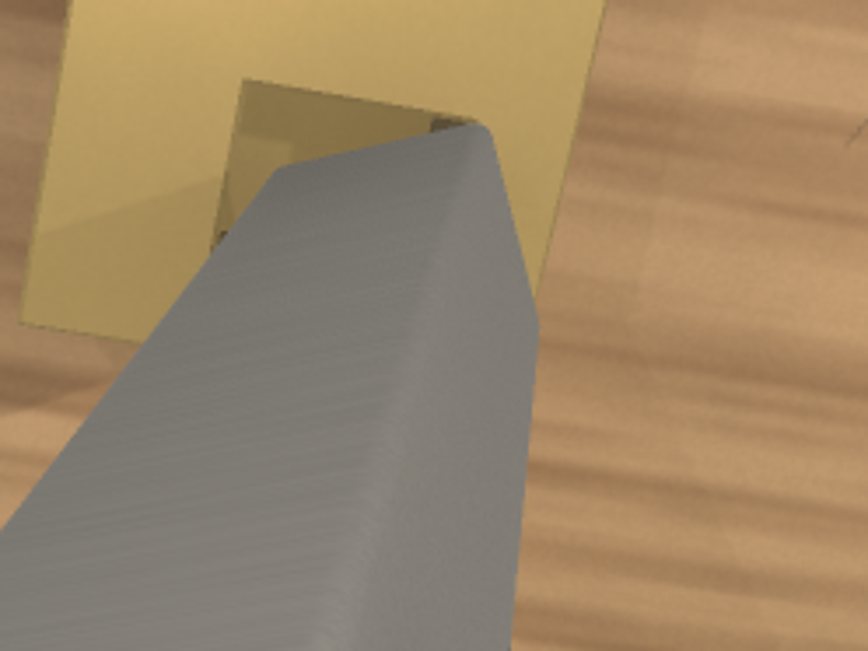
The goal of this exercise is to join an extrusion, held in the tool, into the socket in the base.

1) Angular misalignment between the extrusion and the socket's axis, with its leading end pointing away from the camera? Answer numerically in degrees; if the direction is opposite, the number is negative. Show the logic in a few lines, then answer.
Leading end at (404, 253)
50 mm back along its center line: (317, 485)
If it were straight, that would be at (490, 528)
The difference has a component of 75.6 px toward the camera
At about 15.2 px/mm, that's 75.6 / 15.2 = 5.0 mm
Its tail end leans asin(5.0 / 50) = 6° that way, so its leading end points away from the camera
So: +6
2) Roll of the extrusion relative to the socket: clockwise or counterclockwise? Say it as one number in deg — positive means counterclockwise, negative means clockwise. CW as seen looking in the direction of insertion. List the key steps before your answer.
Across its leading end, its midline runs from (295, 276) to (516, 230)
Matched to the socket, that would run from (293, 227) to (516, 280)
So it's rolled about 26° counterclockwise
So: +26
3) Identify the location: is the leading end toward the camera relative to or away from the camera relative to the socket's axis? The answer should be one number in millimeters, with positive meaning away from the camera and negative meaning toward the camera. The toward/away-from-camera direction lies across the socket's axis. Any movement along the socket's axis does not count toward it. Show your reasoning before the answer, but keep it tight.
Leading end at (404, 253), socket at (337, 211)
Gap along the axis ≈ 8.0 mm
Pushed straight in, it lands at (395, 225)
Its miss has a component of 27.9 px away from the camera
Scale that way ≈ 10.33 px/mm
Offset = 27.9 / 10.33 = 2.7 mm
So: +2.7
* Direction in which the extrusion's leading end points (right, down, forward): [0.19, -0.20, 0.96]
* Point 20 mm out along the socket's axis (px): (353, 286)
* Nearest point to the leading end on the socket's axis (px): (343, 239)
